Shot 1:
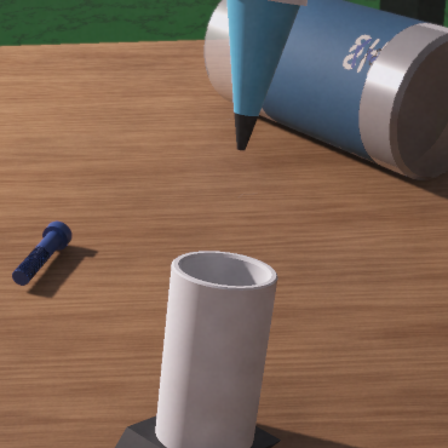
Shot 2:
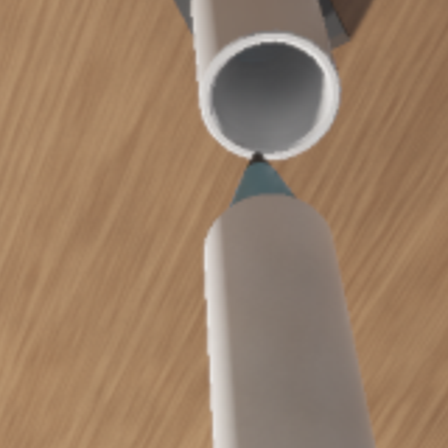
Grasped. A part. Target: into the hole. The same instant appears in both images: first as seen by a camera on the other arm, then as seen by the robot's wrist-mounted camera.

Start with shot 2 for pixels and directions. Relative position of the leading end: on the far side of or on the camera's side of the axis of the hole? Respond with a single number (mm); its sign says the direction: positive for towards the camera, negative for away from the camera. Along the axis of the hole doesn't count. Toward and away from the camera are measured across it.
2.7
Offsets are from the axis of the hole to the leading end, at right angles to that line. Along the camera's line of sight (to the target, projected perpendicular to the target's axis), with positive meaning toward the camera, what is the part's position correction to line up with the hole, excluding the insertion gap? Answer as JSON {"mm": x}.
{"mm": -2.7}
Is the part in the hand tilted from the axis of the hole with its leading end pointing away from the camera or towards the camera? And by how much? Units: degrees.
away, 2.0 degrees
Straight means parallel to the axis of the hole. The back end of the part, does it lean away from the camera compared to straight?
No
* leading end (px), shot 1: (241, 149)
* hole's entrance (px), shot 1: (225, 268)
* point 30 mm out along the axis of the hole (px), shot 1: (241, 139)
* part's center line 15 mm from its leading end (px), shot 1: (251, 81)
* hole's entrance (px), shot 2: (270, 97)
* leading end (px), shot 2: (257, 156)
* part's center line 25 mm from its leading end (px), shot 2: (266, 229)
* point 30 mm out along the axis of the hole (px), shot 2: (284, 176)
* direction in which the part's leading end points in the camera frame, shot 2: [0.01, -0.53, 0.85]
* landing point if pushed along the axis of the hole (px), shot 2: (246, 87)
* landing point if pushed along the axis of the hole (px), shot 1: (227, 262)
